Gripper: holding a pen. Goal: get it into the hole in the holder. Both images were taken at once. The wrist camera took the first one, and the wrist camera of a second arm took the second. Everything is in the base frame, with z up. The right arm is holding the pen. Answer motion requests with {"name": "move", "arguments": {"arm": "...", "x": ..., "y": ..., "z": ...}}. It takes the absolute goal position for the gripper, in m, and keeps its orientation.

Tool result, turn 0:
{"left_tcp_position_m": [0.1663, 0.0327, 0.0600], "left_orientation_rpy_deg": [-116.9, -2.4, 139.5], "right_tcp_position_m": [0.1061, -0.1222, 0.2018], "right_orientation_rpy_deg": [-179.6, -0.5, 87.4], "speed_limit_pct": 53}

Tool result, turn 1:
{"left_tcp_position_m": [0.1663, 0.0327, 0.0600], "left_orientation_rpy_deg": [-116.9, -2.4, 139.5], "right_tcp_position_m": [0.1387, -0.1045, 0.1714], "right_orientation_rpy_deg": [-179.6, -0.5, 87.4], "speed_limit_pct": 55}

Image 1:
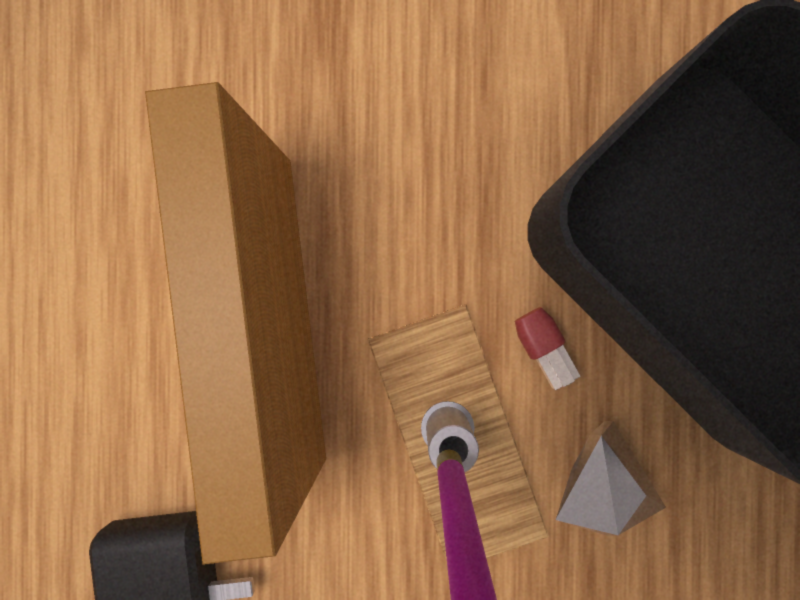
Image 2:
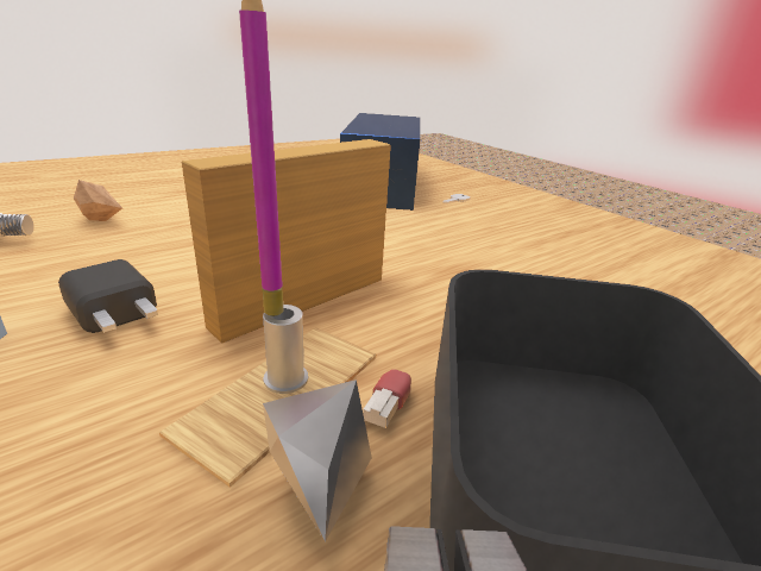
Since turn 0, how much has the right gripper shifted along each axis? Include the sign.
[0.0326, 0.0177, -0.0304]
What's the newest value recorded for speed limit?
55%
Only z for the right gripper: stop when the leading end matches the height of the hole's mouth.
{"name": "move", "arguments": {"arm": "right", "x": 0.1387, "y": -0.1045, "z": 0.1702}}
